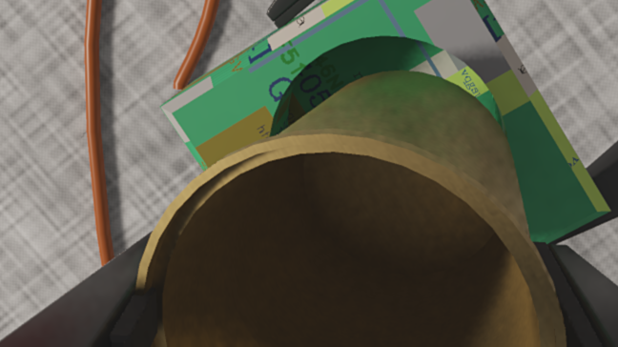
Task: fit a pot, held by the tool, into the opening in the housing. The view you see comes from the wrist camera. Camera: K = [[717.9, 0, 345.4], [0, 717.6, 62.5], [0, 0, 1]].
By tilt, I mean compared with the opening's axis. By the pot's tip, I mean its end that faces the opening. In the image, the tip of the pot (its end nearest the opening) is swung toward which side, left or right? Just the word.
right
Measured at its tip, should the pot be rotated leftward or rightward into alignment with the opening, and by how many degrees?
Leftward, 7°
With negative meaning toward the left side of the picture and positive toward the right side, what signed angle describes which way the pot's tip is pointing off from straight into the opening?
+7°
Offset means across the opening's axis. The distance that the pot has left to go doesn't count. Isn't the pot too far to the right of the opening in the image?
Yes
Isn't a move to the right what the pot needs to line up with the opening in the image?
No
